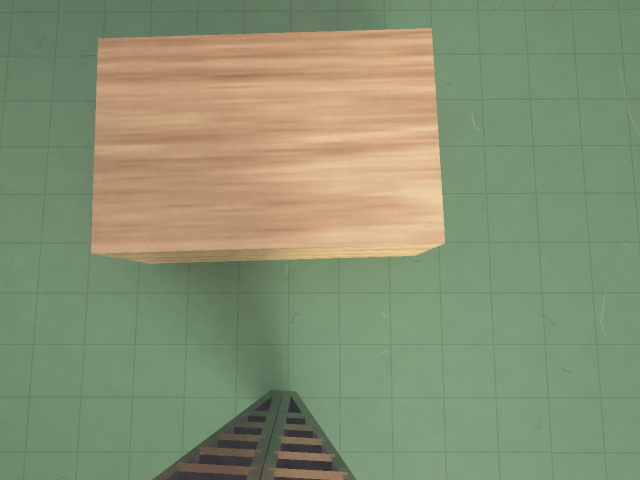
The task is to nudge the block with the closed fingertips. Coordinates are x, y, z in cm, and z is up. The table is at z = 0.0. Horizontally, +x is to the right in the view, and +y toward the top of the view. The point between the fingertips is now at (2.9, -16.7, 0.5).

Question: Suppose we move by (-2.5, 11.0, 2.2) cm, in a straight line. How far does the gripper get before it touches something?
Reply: About 4.0 cm
